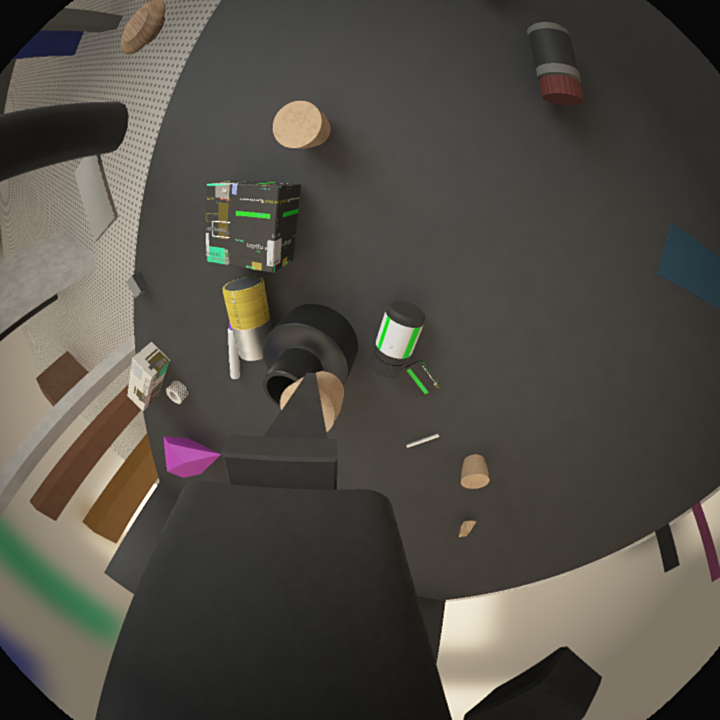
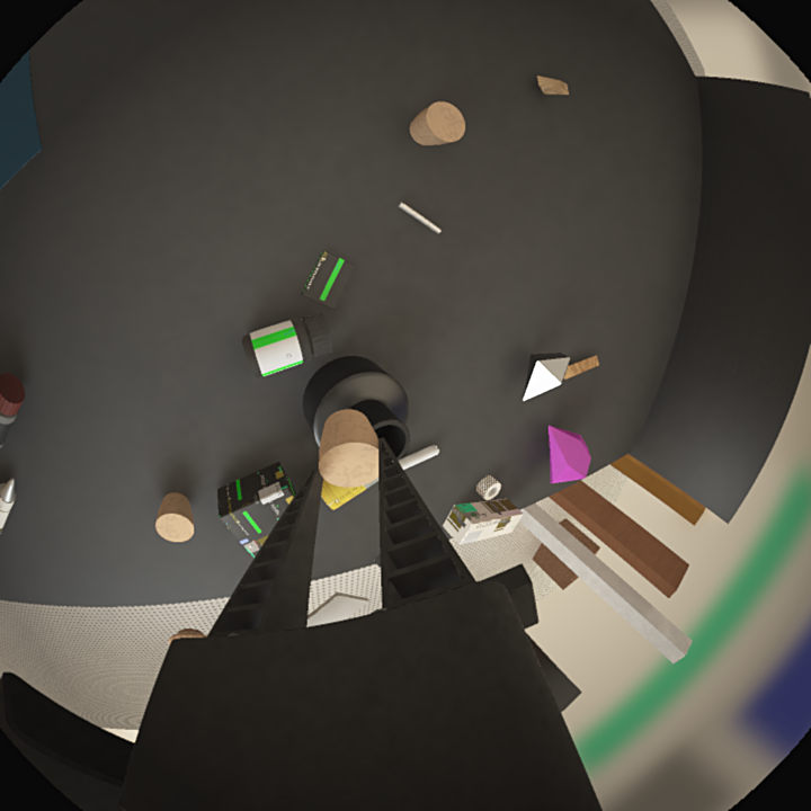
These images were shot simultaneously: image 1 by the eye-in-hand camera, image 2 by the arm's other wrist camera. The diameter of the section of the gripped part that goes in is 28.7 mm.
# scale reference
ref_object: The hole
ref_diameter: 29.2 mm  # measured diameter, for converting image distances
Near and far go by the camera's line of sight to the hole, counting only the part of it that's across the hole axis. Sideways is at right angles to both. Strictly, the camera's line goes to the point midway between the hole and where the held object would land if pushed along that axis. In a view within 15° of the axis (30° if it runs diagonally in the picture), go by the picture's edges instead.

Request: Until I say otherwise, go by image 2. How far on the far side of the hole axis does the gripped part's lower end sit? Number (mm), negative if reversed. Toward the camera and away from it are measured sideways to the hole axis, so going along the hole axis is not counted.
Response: -32.1
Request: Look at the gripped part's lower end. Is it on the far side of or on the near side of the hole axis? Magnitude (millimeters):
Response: 32.1 mm to the near side
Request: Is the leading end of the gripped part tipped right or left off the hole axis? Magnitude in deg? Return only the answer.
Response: 17.6° right
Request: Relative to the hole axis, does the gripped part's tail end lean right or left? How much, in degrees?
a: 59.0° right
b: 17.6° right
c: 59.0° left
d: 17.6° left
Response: d
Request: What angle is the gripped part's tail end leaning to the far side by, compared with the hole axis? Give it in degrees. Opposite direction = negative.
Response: 0.8
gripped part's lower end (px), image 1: [325, 390]
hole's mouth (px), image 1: [285, 392]
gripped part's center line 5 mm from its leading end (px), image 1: [322, 393]
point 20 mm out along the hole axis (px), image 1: [273, 413]
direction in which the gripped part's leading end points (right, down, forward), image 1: [0.25, -0.29, 0.92]
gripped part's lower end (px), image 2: [346, 427]
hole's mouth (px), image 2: [384, 446]
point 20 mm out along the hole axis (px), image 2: [400, 465]
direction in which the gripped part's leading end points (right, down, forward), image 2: [-0.22, -0.60, 0.77]
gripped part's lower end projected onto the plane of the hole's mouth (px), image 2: [343, 421]
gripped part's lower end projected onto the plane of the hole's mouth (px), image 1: [328, 383]
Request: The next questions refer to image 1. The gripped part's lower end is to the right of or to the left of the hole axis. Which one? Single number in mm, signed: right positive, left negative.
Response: 21.0
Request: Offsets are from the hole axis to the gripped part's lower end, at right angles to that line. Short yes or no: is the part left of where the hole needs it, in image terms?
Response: No
